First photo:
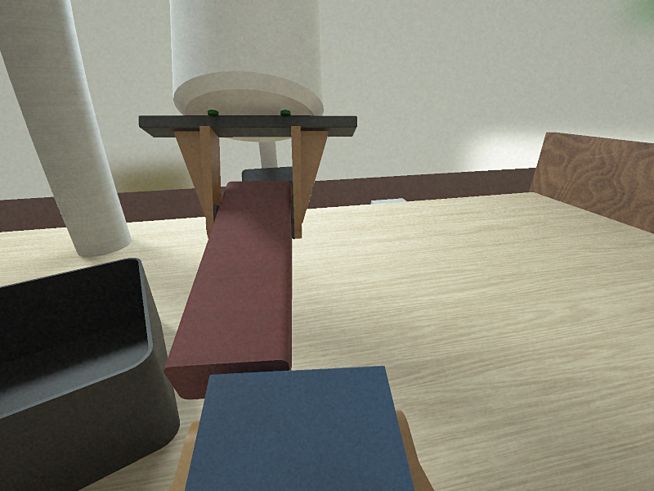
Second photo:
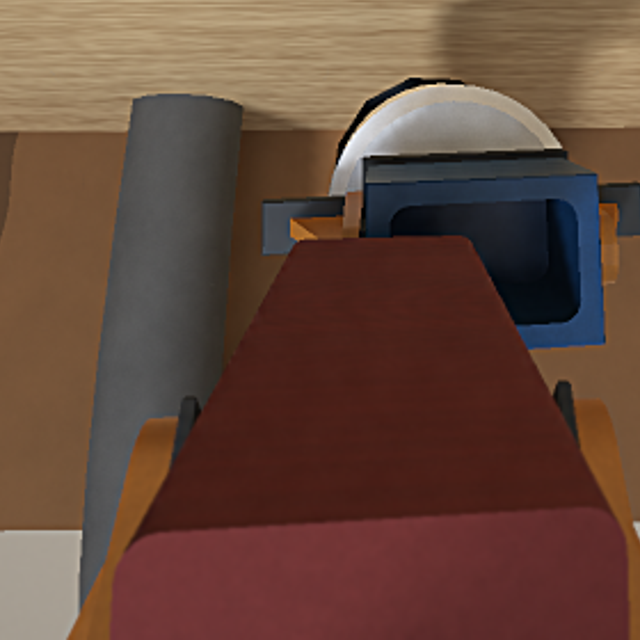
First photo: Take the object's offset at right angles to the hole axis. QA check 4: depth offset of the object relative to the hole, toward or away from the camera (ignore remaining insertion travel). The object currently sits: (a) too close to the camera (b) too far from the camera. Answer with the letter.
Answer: a

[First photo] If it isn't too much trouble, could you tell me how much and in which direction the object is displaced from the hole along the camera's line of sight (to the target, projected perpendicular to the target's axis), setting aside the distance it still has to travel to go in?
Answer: 1.5 mm toward the camera

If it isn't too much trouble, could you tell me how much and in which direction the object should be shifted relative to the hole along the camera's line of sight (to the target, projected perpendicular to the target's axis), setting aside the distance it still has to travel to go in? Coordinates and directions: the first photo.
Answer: 1.5 mm away from the camera

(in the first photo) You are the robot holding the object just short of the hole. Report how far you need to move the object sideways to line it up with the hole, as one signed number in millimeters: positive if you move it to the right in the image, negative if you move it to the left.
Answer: +21.0 mm

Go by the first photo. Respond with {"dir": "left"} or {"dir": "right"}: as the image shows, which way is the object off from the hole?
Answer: {"dir": "left"}
